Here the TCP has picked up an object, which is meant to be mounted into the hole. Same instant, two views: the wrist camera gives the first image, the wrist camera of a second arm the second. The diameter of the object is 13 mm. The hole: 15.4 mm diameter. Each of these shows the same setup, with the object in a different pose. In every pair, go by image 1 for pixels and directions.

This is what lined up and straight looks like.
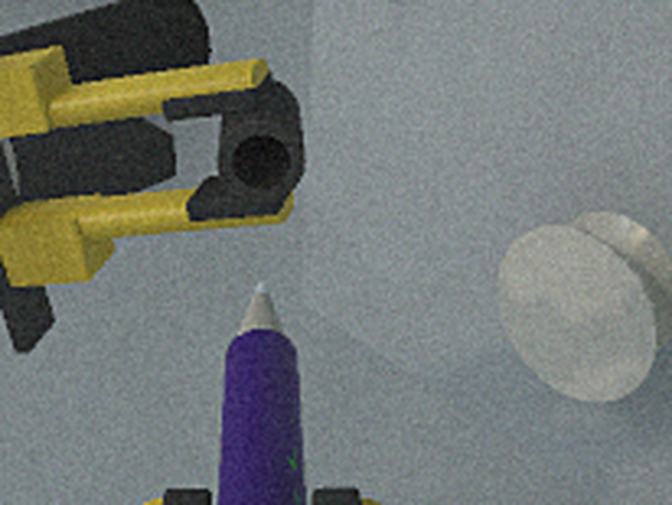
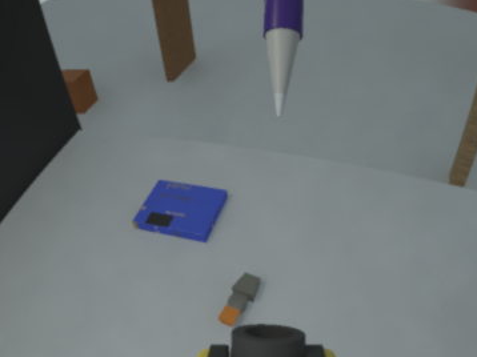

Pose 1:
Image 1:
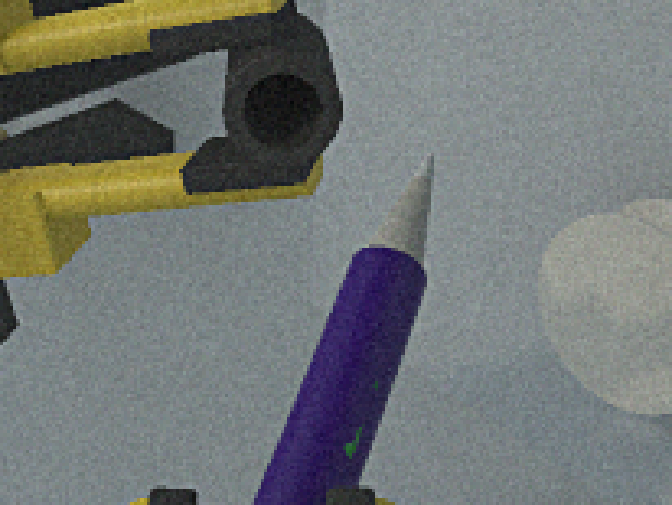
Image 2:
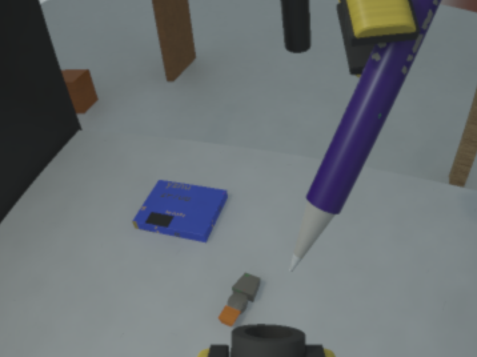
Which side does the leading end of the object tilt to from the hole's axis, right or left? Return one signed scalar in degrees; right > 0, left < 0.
26.0
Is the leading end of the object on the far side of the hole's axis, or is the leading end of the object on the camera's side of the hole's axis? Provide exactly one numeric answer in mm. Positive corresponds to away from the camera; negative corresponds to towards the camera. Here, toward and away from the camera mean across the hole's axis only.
9.2
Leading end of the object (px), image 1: (431, 155)
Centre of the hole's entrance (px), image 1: (282, 111)
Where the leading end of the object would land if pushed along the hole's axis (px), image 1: (417, 124)
